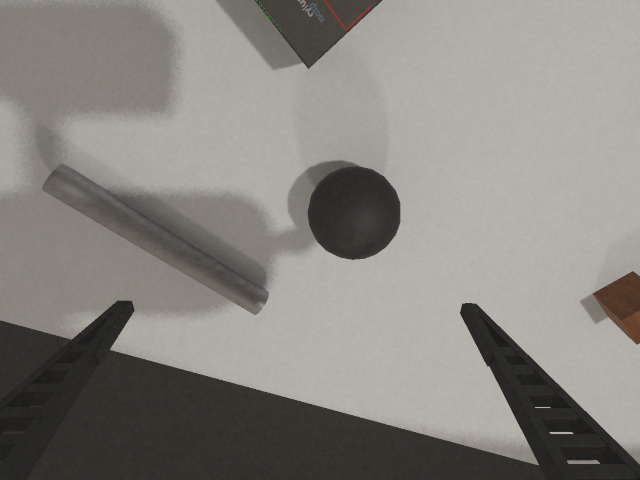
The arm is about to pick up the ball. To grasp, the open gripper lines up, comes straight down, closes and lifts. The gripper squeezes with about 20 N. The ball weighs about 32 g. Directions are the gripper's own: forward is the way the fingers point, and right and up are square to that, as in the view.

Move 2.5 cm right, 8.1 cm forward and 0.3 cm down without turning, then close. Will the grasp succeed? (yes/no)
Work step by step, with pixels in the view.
Open fingertips: (250, 208) and (454, 211)
Their height above the table: 2.0 cm
Way in: clear.
The fingers overlap it by 2.6 cm from their tips.
Width at the pads: 4.6 cm
Once gripped, the pads press on it head-on.
Weight: about 32 g
Center of mass: (353, 213), 0.1 cm horizontally from the middle of where it's gripped
The pads can hold that.
Answer: yes
